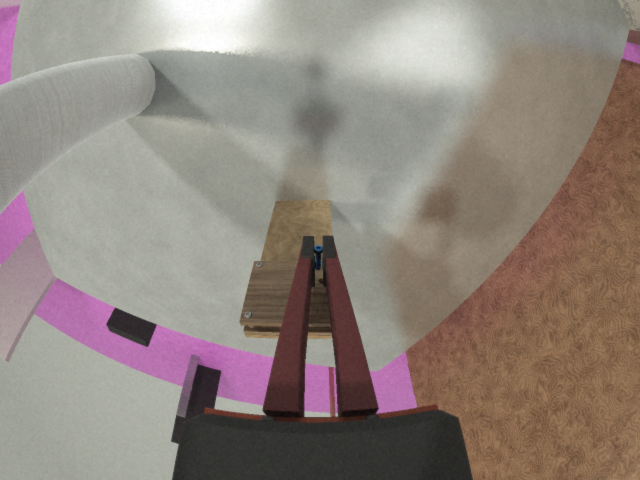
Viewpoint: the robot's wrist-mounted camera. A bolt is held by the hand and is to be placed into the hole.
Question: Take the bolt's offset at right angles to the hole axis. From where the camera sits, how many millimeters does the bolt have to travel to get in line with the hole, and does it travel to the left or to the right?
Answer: 3.0 mm, to the right
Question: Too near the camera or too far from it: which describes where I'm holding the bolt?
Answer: Too far from it.
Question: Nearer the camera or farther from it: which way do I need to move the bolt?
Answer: Nearer the camera.
